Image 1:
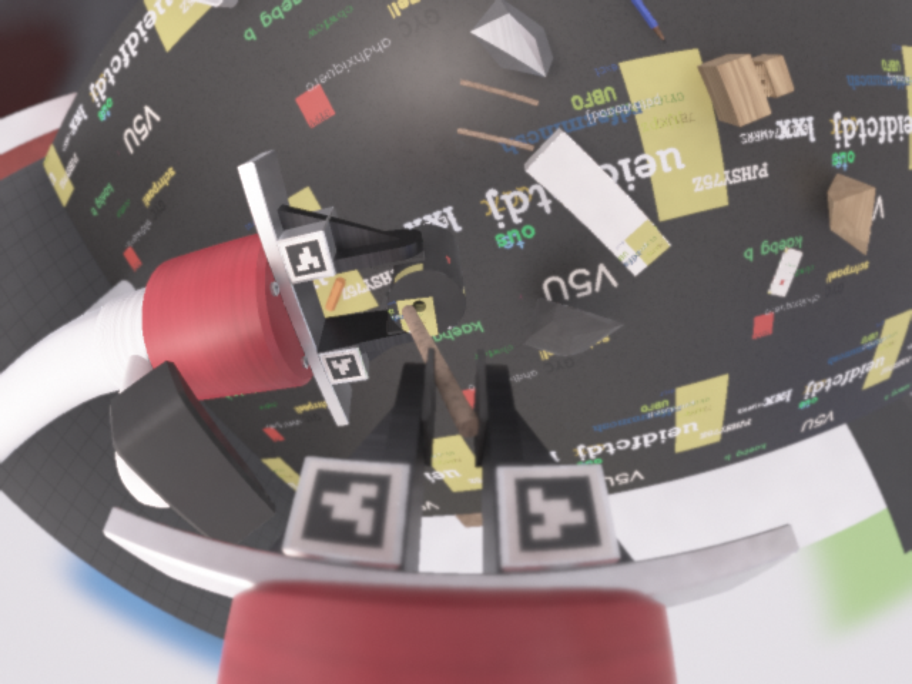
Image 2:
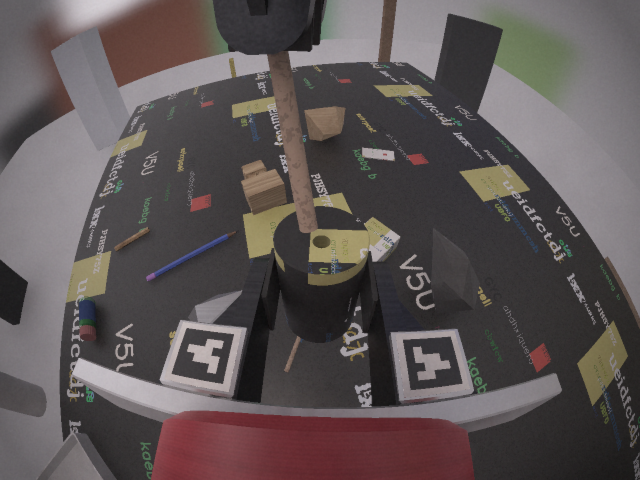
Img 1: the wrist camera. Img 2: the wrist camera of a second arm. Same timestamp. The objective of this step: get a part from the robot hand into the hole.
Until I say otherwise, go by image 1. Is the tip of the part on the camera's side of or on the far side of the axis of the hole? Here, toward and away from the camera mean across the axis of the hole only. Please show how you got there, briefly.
Image 1: tip at [408, 311], hole at [419, 306]
Image 2: tip at [308, 228], hole at [321, 241]
Let g be the gap along the axis, d the offset away from image 1's camera, and s the offset to the right in image 1
s ≈ -3.6 mm
In image 1 it looks 1.8 mm out along the axis: 0.55 g + 0.84 d + 0.02 s = 1.8
In image 2 it looks 3.2 mm out along the axis: 0.7 g - 0.16 d + 0.69 s = 3.2
Solving: g = 7.5 mm, d = -2.7 mm
Answer: Camera's side
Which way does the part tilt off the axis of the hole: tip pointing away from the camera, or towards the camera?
Away
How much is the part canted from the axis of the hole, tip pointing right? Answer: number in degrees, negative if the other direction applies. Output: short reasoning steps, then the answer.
Tip at [408, 311]
50 mm back along its center line: [451, 392]
If it were straight, that would be at [398, 430]
The difference has a component of 49.3 px right
At about 4.39 px/mm, that's 49.3 / 4.39 = 11.2 mm
Its rear end leans asin(11.2 / 50) = 13° that way, so its tip points left
Answer: -13
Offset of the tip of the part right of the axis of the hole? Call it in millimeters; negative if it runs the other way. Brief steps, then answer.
Tip at [408, 311], hole at [419, 306]
Gap along the axis ≈ 7.4 mm
Pushed straight in, it lands at [409, 299]
Its miss has a component of 10.1 px left
Scale that way ≈ 2.85 px/mm
Offset = 10.1 / 2.85 = 3.5 mm
Answer: -3.5
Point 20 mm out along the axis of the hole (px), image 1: [417, 341]
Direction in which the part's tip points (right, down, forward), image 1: [-0.30, -0.43, 0.85]
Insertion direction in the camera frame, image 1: [-0.05, -0.62, 0.78]
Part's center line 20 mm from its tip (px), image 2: [294, 150]
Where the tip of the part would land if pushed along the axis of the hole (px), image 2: [309, 248]
